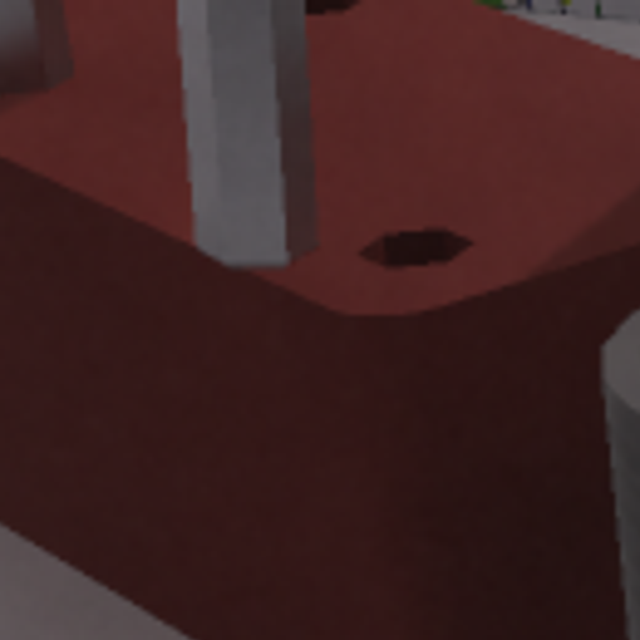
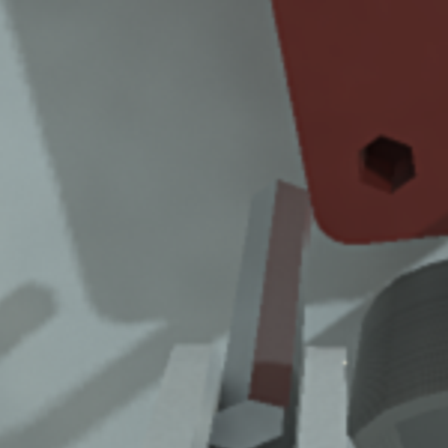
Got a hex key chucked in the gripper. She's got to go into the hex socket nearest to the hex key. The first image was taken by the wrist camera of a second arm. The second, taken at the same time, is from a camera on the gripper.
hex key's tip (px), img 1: [258, 253]
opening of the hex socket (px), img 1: [415, 248]
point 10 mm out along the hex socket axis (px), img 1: [397, 110]
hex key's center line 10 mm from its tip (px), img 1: [248, 108]
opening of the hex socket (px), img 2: [385, 164]
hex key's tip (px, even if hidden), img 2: [282, 205]
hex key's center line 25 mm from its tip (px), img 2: [270, 301]
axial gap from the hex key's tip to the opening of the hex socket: 4 mm
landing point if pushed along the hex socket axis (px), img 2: [286, 193]
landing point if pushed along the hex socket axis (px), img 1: [266, 307]
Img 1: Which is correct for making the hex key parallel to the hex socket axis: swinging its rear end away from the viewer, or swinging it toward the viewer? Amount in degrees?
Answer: 0 deg
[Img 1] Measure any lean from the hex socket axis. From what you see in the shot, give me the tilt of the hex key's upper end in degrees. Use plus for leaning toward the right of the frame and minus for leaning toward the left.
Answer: 5°
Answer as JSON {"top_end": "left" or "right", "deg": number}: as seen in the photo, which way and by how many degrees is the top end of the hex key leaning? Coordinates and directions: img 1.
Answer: {"top_end": "right", "deg": 5}
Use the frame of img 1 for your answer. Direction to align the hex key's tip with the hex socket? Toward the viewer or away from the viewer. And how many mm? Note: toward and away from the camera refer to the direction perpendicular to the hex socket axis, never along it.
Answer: away, 9 mm
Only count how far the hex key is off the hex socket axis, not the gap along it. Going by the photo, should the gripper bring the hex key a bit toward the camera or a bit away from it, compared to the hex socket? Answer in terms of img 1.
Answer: A bit away from the camera, 9 mm.
